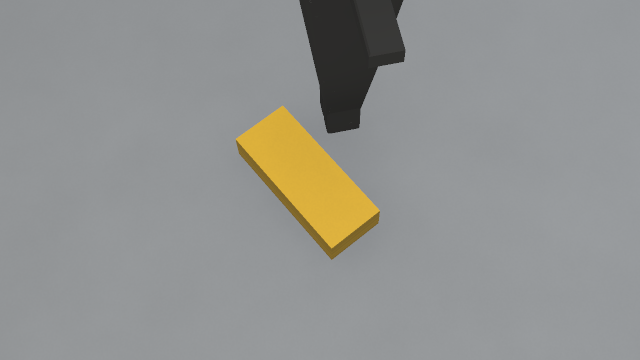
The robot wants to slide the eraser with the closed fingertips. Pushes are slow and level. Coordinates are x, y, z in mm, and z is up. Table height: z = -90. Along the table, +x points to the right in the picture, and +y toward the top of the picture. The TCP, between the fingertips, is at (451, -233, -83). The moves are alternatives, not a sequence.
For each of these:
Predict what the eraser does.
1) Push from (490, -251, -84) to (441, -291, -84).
It slides, and turns clockwise by about 50° (seen from above).
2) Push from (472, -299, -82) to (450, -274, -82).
It slides along with almost no turn.
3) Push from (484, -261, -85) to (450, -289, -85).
It slides, and turns clockwise by about 35° (seen from above).
